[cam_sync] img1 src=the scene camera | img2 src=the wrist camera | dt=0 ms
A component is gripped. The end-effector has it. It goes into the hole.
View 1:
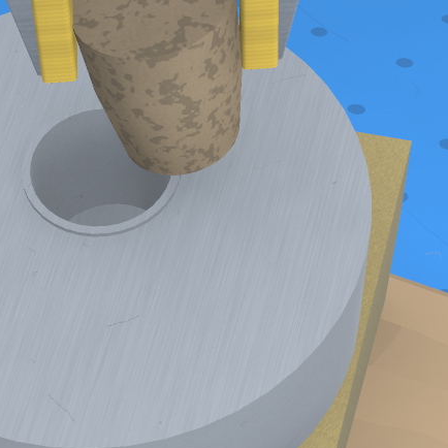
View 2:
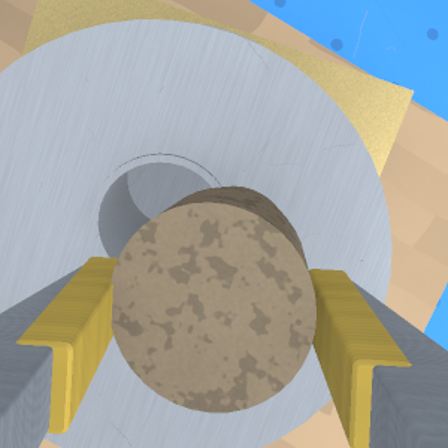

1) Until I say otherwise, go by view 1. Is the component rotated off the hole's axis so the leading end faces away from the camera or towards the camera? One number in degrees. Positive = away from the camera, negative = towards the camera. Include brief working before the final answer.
Leading end at (181, 131)
30 mm back along its center line: (159, 34)
If it were straight, that would be at (176, 45)
The difference has a component of 14.6 px away from the camera
At about 3.75 px/mm, that's 14.6 / 3.75 = 3.9 mm
Its back end leans asin(3.9 / 30) = 7° that way, so its leading end points towards the camera
Answer: -7

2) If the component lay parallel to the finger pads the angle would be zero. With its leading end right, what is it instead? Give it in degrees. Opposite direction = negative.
+7

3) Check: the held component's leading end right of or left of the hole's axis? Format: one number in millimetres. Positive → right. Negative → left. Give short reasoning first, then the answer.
Leading end at (181, 131), hole at (100, 166)
Gap along the axis ≈ 10.4 mm
Pushed straight in, it lands at (182, 158)
Its miss has a component of 82.2 px right
Scale that way ≈ 4.36 px/mm
Offset = 82.2 / 4.36 = 18.9 mm
Answer: +18.9
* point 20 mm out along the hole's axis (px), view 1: (94, 114)
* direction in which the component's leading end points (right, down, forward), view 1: [0.25, 0.57, 0.79]
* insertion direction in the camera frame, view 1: [0.14, 0.47, 0.87]
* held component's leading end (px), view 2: (234, 240)
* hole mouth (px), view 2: (161, 224)
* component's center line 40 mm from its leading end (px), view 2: (210, 307)
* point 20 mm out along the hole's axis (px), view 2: (150, 257)
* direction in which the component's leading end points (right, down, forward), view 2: [0.13, 0.00, 0.99]
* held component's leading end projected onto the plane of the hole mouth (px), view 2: (234, 224)
